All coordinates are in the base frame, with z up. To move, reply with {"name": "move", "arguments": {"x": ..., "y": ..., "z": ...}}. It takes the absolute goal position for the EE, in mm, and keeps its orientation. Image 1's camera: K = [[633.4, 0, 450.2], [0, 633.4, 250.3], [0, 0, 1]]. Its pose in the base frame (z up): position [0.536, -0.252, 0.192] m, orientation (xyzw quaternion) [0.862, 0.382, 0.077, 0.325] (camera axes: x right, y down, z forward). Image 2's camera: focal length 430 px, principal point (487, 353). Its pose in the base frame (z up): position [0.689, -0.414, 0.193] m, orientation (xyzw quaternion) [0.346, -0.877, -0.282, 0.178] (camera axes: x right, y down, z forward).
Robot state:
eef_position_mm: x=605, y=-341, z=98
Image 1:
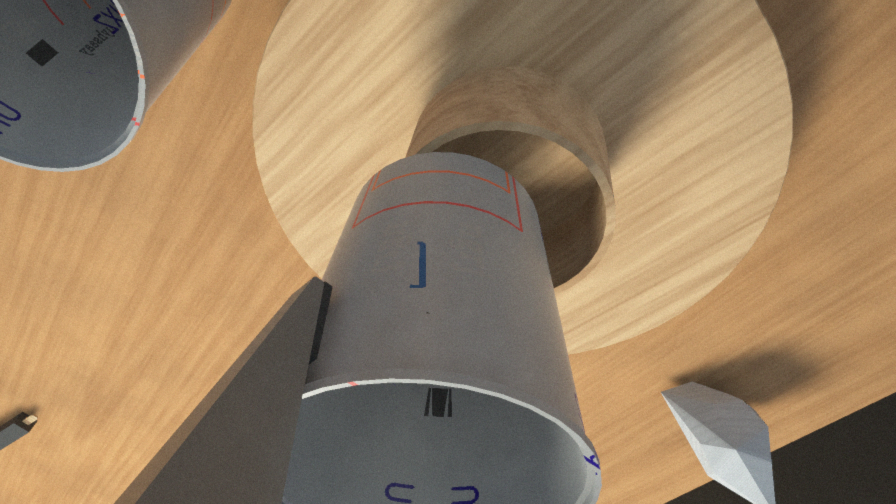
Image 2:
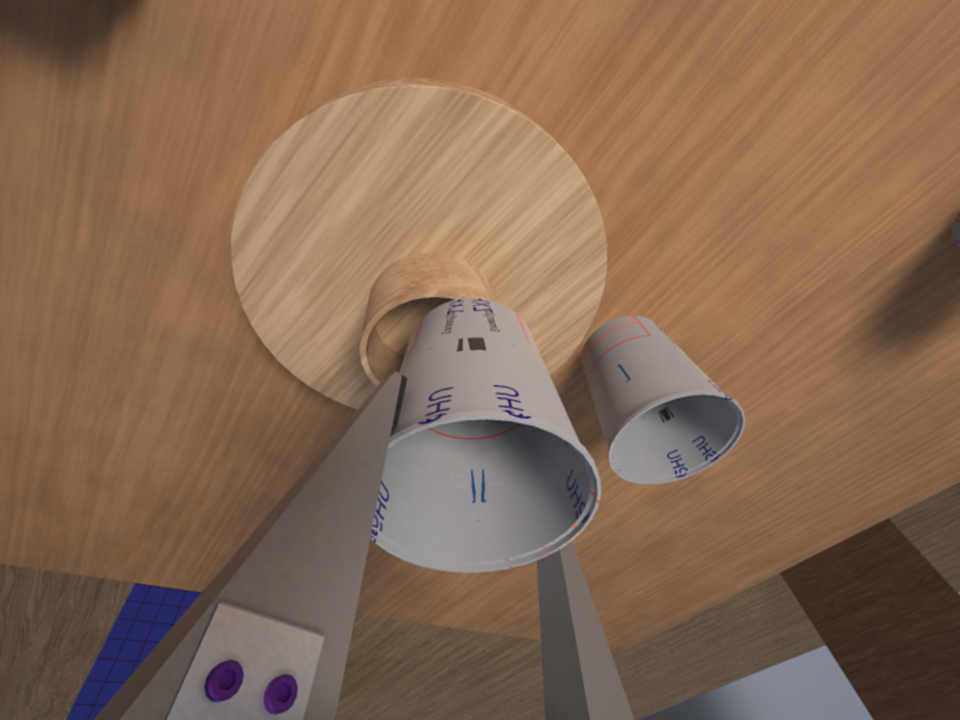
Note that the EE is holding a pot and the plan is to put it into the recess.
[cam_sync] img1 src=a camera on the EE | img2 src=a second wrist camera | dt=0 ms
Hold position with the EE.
{"name": "move", "arguments": {"x": 605, "y": -341, "z": 98}}
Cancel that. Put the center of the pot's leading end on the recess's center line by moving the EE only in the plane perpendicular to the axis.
{"name": "move", "arguments": {"x": 615, "y": -328, "z": 98}}
